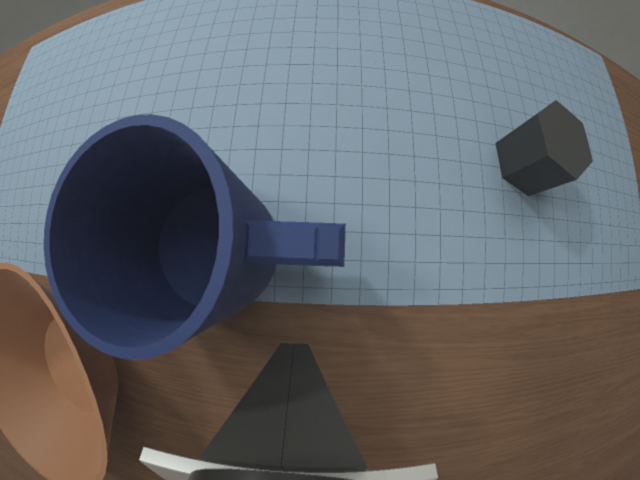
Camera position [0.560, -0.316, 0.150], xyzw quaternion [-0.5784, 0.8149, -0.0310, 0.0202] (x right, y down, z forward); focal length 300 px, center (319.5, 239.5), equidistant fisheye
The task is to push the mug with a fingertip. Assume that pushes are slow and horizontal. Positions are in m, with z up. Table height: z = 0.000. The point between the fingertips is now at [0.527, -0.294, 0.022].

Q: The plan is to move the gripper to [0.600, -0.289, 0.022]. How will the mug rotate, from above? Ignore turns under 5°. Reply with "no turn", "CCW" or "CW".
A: CCW

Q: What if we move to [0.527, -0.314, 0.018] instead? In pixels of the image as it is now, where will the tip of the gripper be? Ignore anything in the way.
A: [338, 332]

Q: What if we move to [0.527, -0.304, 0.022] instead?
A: [317, 342]

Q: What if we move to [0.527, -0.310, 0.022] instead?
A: [330, 338]

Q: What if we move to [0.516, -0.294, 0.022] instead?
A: [303, 370]
